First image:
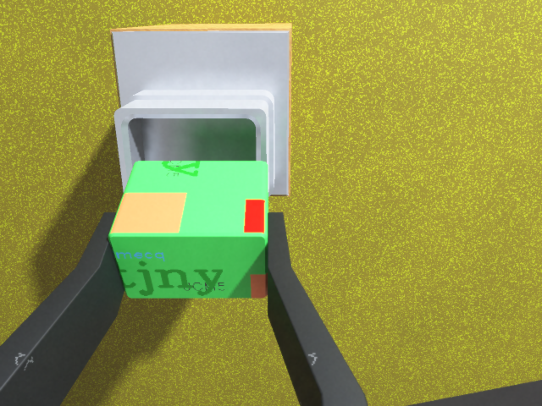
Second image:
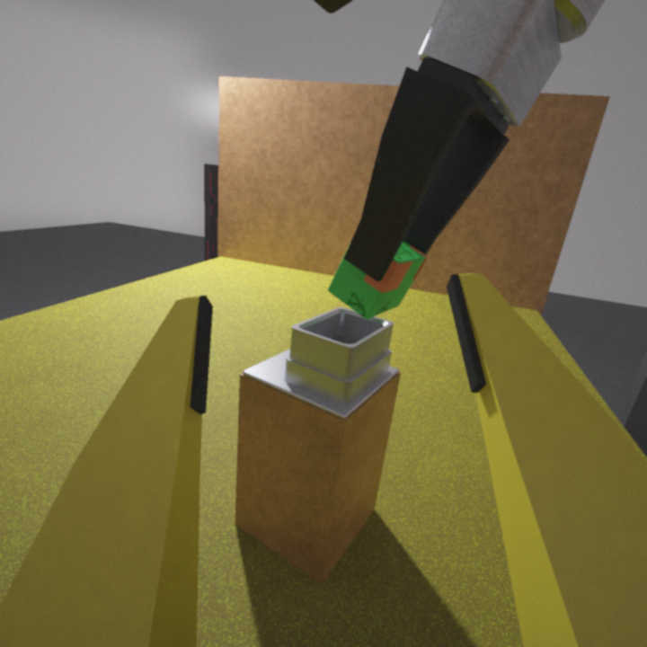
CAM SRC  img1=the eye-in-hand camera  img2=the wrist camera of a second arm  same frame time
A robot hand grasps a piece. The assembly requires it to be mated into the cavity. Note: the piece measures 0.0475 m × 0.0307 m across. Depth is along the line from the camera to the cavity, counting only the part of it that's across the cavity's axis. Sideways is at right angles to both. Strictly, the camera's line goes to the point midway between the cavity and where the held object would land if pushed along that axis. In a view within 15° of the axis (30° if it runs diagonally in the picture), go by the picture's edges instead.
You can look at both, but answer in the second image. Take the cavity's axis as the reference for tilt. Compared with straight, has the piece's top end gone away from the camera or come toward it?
Toward
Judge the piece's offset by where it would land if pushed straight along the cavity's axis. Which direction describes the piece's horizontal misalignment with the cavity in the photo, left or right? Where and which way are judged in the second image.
Right
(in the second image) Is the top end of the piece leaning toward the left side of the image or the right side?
Right side
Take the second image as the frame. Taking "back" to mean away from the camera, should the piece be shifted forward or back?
forward
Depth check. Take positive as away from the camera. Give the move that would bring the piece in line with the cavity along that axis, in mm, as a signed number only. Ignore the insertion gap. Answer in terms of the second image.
-3
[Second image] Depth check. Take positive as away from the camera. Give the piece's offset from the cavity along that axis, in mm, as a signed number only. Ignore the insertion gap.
+3
